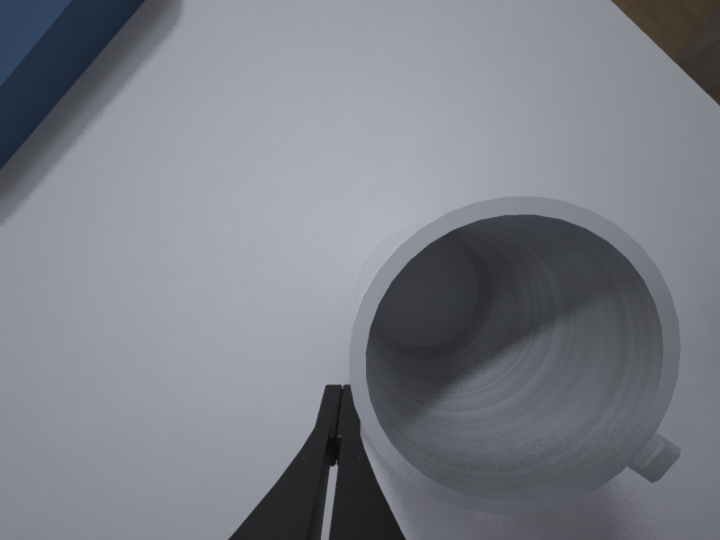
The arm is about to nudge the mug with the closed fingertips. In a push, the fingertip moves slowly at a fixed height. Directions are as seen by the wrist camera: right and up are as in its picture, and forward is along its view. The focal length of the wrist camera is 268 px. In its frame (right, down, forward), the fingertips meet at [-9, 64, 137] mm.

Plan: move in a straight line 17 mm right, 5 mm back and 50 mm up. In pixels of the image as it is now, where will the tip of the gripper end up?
[377, 299]

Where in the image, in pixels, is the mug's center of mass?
[454, 316]

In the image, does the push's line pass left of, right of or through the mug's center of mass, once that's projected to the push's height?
Left of it

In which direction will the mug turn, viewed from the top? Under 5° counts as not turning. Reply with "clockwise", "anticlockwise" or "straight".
clockwise

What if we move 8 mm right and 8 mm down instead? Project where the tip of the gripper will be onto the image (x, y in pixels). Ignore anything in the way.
[359, 410]
